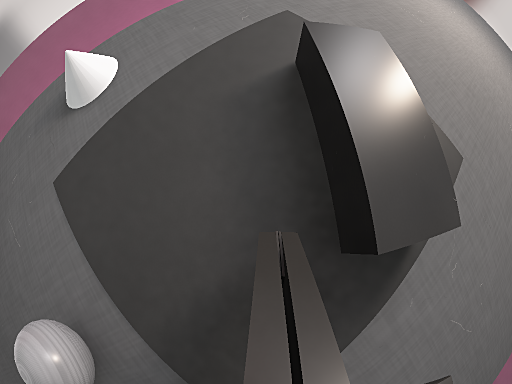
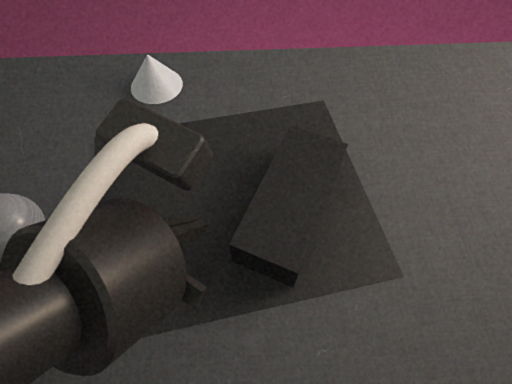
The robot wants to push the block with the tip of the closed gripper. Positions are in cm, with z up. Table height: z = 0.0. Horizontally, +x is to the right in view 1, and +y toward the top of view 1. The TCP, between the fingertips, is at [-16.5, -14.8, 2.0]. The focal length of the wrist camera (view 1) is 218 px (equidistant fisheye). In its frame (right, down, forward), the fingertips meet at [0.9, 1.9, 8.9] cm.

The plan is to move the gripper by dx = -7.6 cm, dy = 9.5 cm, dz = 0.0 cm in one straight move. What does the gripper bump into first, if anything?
Nothing

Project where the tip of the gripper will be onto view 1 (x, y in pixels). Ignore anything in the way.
[149, 73]

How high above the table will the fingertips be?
2.0 cm
